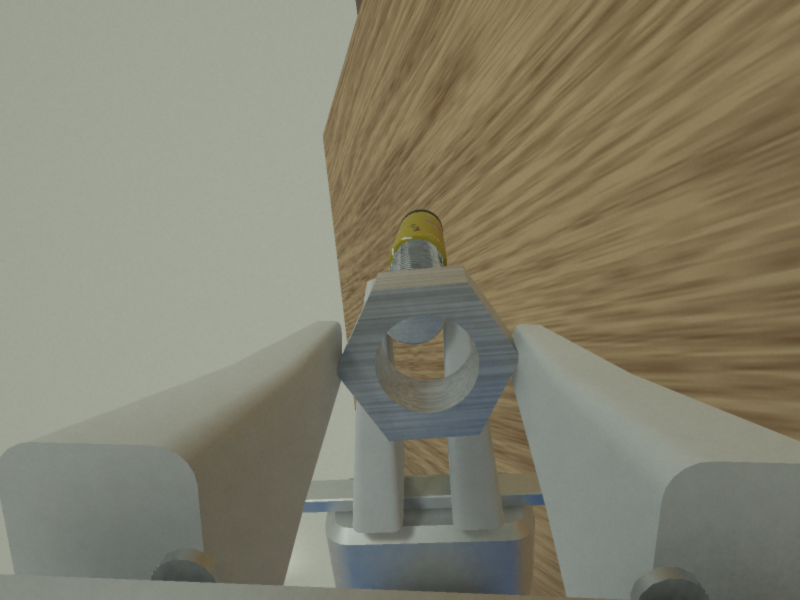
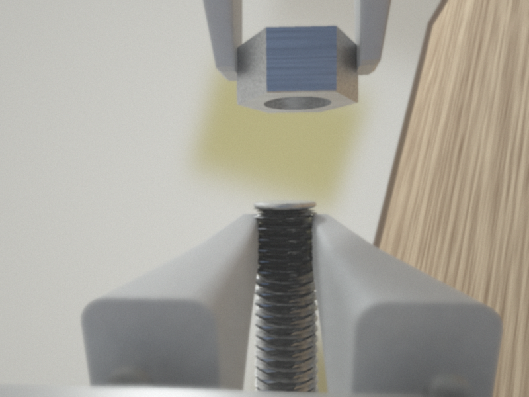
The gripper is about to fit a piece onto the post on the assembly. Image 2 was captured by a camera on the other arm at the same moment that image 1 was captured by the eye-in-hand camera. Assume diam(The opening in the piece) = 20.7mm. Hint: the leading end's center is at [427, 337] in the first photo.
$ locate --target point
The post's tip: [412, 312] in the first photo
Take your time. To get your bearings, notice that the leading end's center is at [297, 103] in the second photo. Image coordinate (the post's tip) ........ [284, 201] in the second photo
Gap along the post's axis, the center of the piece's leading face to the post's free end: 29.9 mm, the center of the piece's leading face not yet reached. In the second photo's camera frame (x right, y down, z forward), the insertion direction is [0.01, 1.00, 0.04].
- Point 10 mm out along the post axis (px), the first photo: [411, 322]
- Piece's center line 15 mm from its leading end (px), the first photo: [426, 361]
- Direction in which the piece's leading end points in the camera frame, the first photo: [0.06, -0.25, 0.97]
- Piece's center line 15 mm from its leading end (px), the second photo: [297, 53]
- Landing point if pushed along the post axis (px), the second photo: [298, 201]
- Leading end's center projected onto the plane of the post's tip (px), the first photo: [427, 303]
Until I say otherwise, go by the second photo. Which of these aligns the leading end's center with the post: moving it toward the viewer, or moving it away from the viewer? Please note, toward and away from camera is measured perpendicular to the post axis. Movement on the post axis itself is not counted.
Toward
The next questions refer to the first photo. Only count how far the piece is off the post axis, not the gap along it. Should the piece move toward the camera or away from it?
away
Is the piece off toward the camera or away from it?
toward
